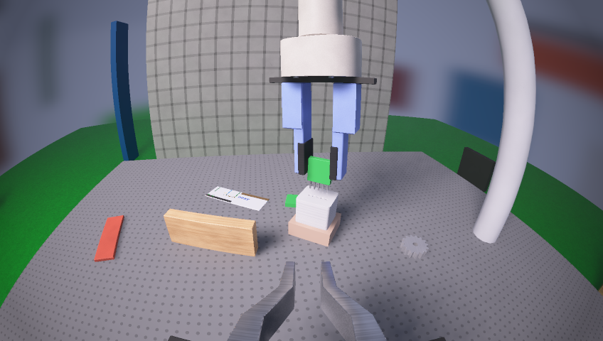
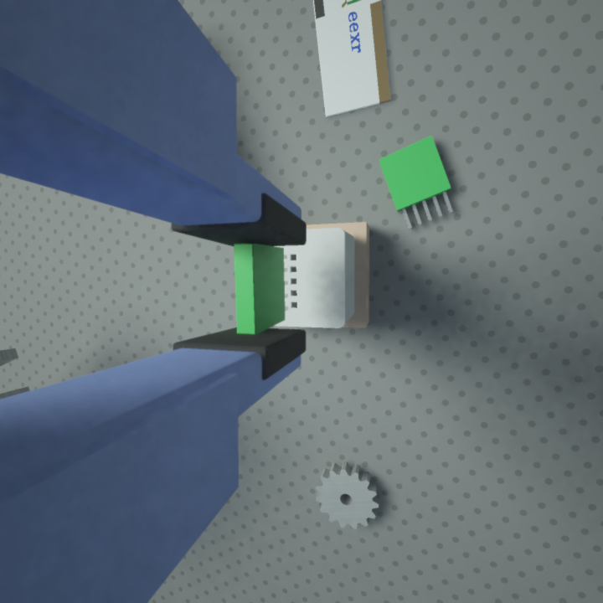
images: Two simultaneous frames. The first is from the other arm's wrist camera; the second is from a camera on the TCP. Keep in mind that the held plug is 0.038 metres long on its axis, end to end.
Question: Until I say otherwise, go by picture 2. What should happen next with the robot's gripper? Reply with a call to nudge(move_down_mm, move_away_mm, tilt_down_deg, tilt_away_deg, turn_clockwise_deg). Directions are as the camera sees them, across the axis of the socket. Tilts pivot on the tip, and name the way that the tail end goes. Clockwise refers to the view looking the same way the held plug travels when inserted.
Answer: nudge(0.0, -0.3, 0, 0, 0)
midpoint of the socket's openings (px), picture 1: x=317, y=197
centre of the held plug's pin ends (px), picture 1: x=318, y=190
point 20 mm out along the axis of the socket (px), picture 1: x=319, y=181
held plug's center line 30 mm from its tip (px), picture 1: x=320, y=165
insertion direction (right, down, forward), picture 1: [-0.04, 0.91, 0.42]
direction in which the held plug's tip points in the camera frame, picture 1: [-0.04, 0.91, 0.42]
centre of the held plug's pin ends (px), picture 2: x=286, y=282
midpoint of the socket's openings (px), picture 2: x=293, y=281
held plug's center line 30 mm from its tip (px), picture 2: x=255, y=287
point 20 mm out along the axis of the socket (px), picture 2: x=277, y=284
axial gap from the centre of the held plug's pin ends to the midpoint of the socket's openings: 9.5 mm
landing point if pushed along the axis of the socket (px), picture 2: x=293, y=281
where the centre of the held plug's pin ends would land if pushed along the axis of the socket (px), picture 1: x=317, y=197
